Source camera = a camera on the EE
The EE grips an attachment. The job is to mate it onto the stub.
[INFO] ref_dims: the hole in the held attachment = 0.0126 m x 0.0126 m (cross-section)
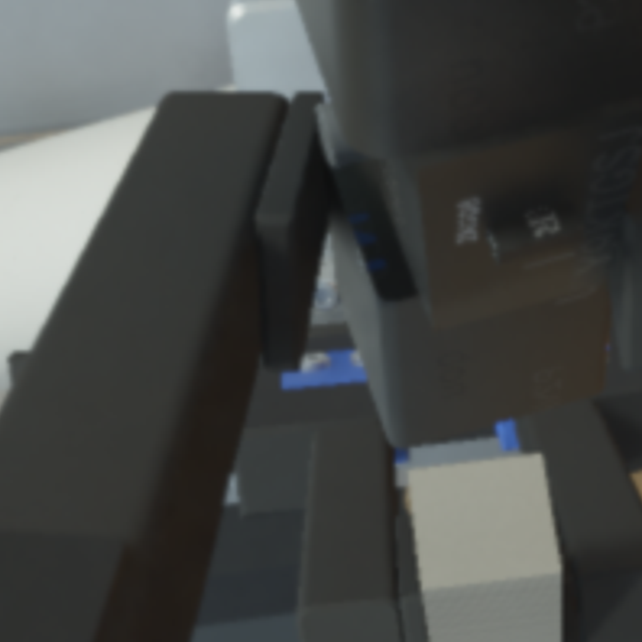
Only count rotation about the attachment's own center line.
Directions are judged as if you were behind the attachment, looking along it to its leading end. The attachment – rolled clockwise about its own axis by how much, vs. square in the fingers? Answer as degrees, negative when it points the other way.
-18
